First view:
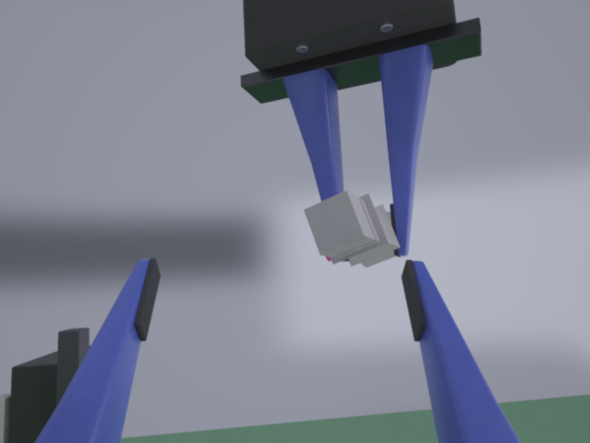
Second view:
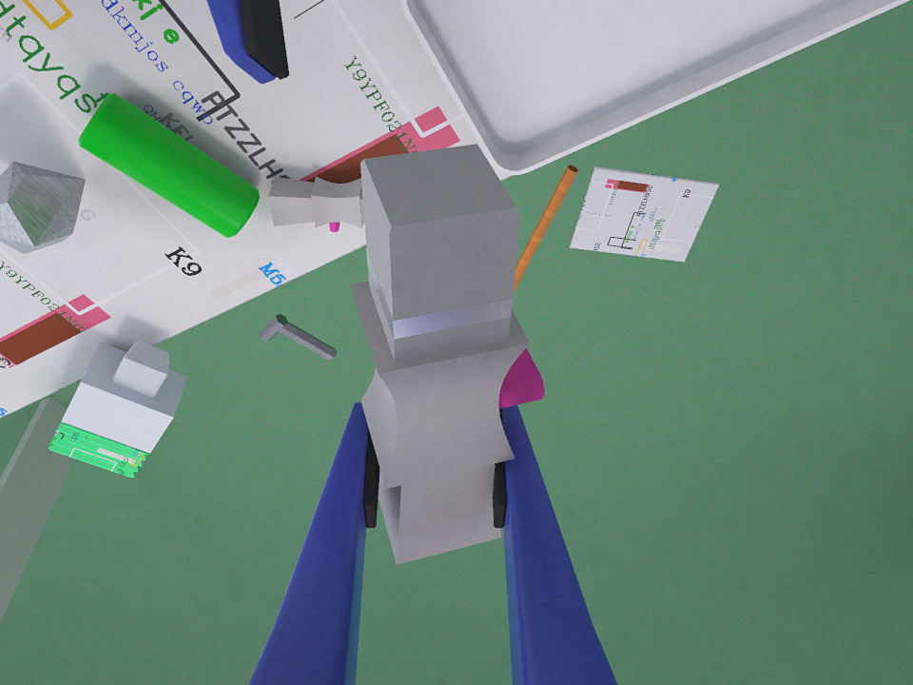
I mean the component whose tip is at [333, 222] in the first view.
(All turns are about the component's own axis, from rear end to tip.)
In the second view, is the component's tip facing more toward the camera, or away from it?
Toward
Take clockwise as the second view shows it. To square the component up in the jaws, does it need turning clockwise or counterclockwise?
Clockwise
